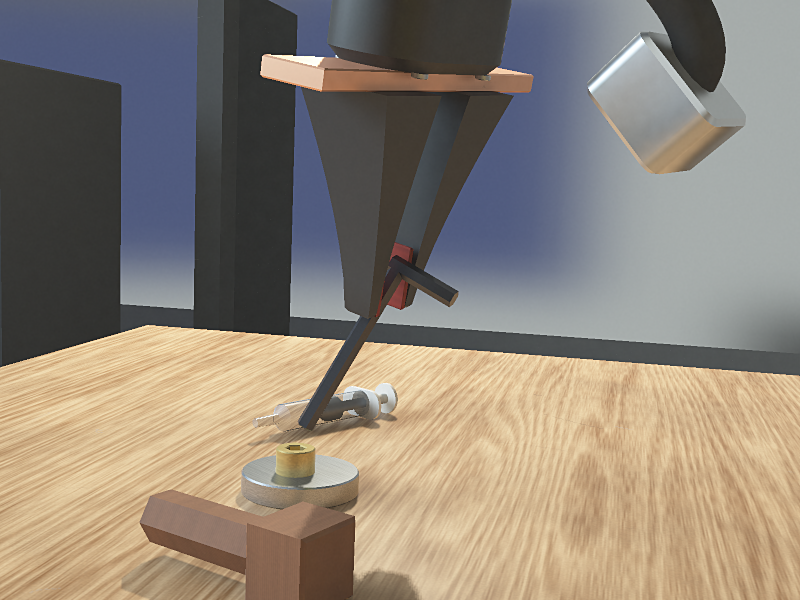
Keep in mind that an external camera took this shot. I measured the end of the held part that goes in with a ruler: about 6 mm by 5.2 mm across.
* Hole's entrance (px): (295, 447)
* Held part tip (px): (304, 426)
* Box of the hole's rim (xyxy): [286, 445, 305, 450]
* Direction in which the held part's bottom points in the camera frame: [-0.51, 0.86, 0.02]
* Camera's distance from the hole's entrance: 32.9 cm
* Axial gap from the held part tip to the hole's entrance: 7.1 mm
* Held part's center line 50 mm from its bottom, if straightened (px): (308, 275)
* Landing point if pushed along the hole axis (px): (303, 447)
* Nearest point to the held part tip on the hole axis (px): (296, 426)

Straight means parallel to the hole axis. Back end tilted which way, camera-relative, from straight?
Away from the camera.

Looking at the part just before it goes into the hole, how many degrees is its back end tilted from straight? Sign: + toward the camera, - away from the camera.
-2.6°

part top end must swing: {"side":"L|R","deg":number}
{"side":"L","deg":28.9}

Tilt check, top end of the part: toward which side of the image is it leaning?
Right
